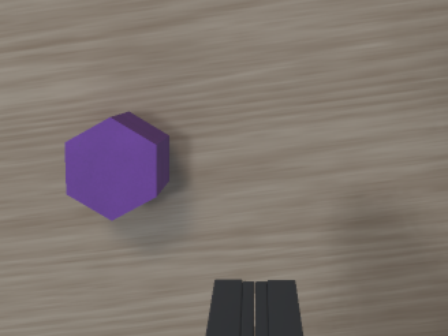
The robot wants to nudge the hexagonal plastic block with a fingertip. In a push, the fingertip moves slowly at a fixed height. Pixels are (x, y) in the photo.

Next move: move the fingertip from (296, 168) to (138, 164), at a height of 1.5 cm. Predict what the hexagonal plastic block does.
It slides along with almost no turn.
